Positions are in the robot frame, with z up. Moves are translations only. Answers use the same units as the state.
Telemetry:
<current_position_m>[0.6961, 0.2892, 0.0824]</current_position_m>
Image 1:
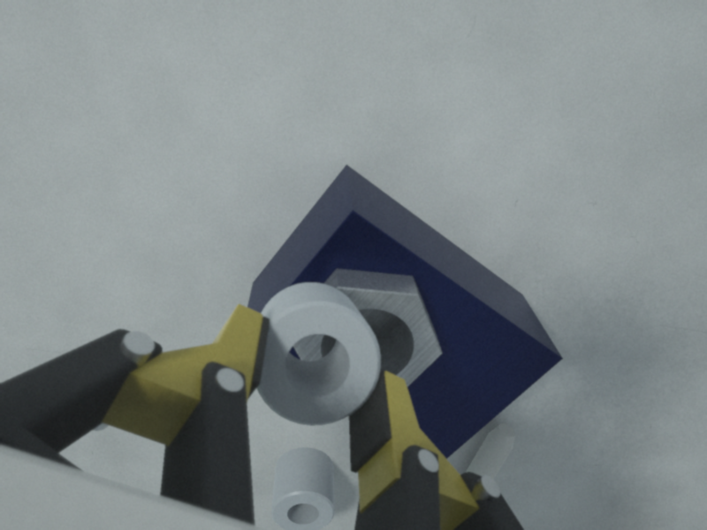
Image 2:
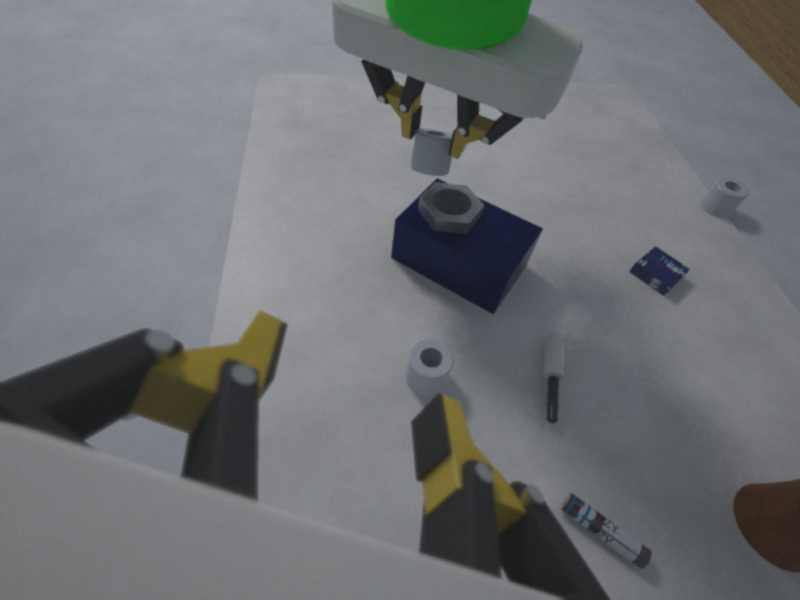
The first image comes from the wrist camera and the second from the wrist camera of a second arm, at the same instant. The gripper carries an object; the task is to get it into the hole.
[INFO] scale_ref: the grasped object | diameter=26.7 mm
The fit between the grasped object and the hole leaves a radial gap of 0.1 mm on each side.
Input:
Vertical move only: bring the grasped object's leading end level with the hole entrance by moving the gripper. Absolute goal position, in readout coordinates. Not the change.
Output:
[0.6961, 0.2892, 0.0679]
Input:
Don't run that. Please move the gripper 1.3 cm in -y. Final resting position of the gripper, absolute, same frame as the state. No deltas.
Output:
[0.6961, 0.2762, 0.0824]
